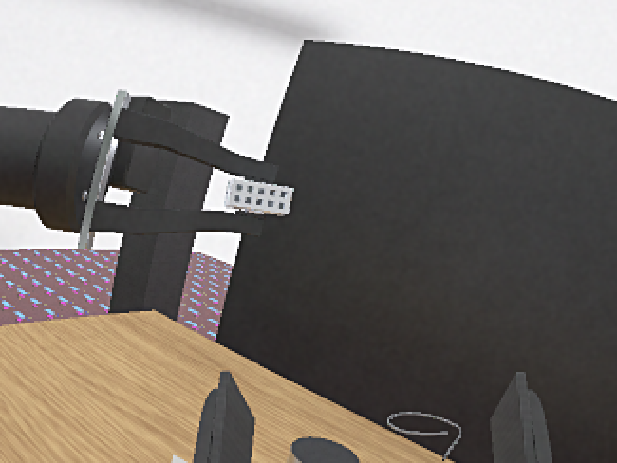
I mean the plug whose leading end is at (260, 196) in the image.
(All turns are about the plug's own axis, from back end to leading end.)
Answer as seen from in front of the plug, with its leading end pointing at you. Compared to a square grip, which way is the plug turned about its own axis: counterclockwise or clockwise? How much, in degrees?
5° counterclockwise
